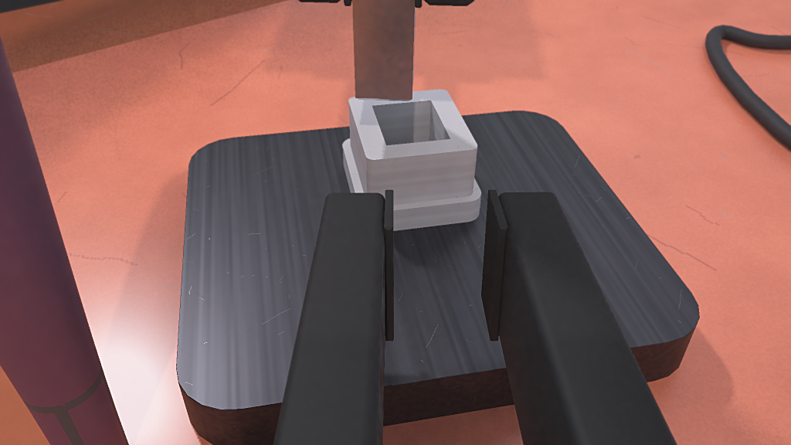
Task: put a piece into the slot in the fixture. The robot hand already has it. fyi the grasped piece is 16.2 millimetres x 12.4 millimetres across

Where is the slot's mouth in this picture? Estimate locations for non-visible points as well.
(409, 121)
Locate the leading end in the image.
(385, 85)
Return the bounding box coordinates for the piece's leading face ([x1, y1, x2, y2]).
[359, 70, 410, 101]
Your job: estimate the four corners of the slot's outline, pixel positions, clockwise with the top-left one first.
(371, 105), (430, 100), (450, 139), (386, 145)
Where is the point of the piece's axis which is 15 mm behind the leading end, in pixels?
(385, 21)
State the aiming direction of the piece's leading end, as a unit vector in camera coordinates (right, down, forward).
[-0.01, 0.78, 0.63]
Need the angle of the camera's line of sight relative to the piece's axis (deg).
63°
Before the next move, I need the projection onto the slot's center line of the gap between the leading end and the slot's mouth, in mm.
10.1 mm
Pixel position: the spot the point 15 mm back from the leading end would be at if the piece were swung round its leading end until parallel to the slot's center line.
(385, 21)
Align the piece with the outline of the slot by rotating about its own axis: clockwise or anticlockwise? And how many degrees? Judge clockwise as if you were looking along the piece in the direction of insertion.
Anticlockwise, 14°
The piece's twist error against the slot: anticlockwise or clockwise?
The twist error is clockwise.
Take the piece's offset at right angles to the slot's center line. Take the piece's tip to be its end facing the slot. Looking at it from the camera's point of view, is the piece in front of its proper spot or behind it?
front
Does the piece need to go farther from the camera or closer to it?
Farther from the camera, by 1.2 mm.
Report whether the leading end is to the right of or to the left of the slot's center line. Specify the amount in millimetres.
Left, 5.7 mm
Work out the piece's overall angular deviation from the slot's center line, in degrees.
0°
